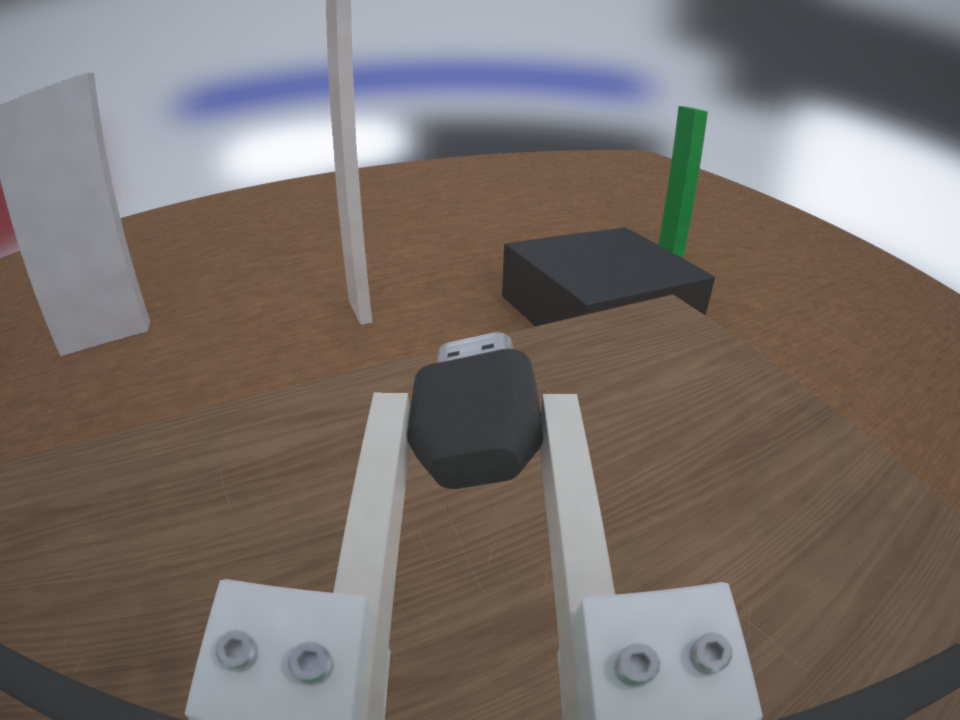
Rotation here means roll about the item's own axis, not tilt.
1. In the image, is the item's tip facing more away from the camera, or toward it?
away
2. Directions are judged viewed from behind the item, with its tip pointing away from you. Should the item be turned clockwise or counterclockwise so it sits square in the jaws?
clockwise
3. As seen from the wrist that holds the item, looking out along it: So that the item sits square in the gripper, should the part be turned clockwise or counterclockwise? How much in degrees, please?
16° clockwise
